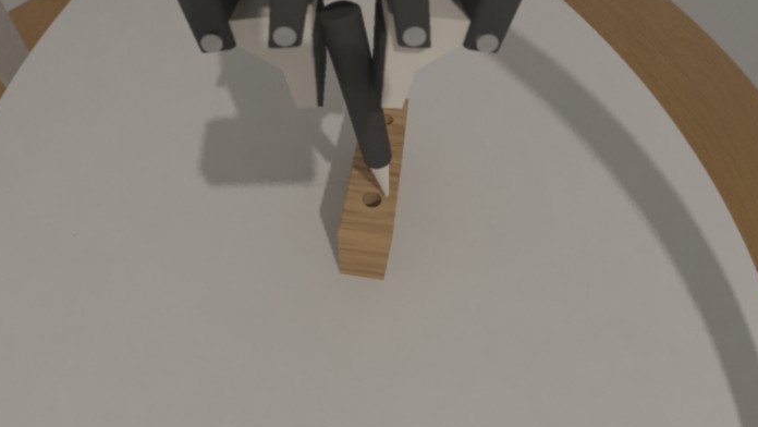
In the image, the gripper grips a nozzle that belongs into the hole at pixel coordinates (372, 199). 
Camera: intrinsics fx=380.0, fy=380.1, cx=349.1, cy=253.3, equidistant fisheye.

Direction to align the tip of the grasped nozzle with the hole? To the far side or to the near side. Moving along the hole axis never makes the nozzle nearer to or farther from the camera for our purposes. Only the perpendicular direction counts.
near side
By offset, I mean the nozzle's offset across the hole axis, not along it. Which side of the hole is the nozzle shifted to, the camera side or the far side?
The far side, 1.8 mm.
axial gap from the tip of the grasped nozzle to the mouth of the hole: 1.5 mm
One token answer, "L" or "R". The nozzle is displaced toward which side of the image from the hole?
R
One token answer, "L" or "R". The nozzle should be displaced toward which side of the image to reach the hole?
L
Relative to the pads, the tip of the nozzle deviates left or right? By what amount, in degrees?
right, 11°
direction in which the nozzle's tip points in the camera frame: [0.20, 0.33, 0.92]
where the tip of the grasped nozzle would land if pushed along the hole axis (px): [386, 197]
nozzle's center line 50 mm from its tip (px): [366, 114]
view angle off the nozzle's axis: 29°
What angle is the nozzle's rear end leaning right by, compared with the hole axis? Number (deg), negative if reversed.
-10
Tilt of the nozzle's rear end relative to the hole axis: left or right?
left
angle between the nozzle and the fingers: 14°
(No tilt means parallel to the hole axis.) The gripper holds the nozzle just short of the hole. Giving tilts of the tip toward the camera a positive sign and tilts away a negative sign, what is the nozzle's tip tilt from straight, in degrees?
-9°
